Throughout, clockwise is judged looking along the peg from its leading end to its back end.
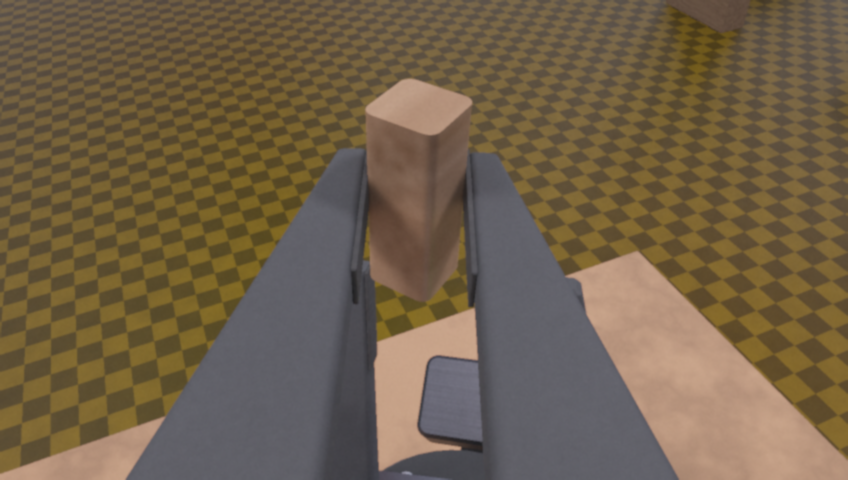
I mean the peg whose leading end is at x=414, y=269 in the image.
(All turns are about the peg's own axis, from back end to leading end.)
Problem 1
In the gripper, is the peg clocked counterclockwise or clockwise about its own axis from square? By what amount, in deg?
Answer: 30.8° counterclockwise
